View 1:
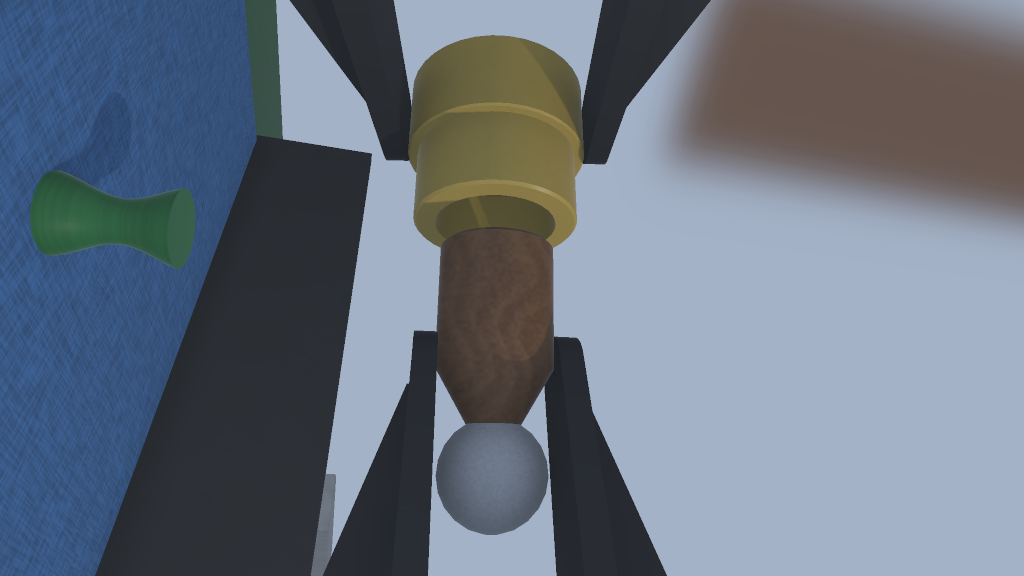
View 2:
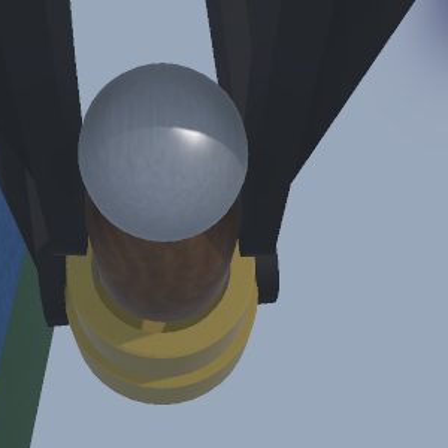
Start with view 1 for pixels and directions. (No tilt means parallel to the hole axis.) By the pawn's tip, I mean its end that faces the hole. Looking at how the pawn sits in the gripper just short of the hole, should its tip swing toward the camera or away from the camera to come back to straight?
Its tip should swing 5° away from the camera.

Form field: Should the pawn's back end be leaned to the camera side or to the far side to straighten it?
The back end should be leaned 5° to the camera side.
